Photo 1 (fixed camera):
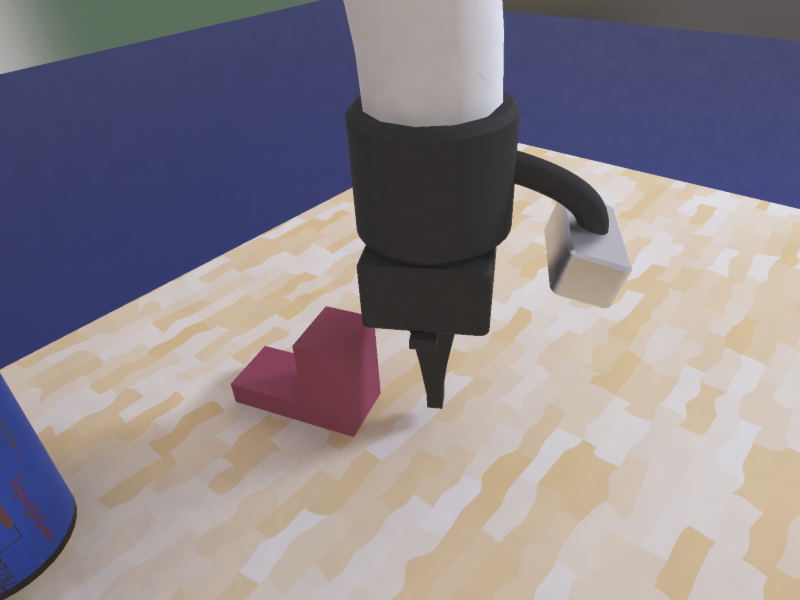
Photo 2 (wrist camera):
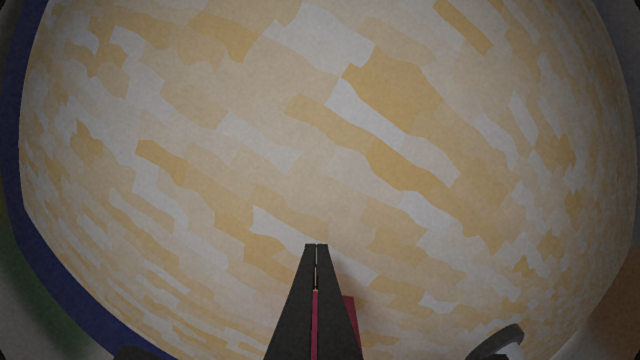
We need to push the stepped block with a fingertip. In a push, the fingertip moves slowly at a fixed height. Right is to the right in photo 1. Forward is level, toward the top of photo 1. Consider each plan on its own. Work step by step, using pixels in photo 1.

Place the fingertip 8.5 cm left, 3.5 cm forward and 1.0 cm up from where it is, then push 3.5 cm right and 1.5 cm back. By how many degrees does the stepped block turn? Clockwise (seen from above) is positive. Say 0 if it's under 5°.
Center of mass: (322, 374)
Path: (299, 355) to (352, 368)
Looking along the push, its line passes 1.4 cm left of the center of mass.
Pushing on the left turns it clockwise.
Answer: 23

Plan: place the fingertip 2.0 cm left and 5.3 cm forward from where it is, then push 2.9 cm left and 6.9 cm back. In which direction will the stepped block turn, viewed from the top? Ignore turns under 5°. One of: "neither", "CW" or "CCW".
Center of mass: (322, 374)
Path: (402, 344) to (352, 424)
Looking along the push, its line passes 2.8 cm left of the center of mass.
Pushing on the left turns it clockwise.
Answer: CW
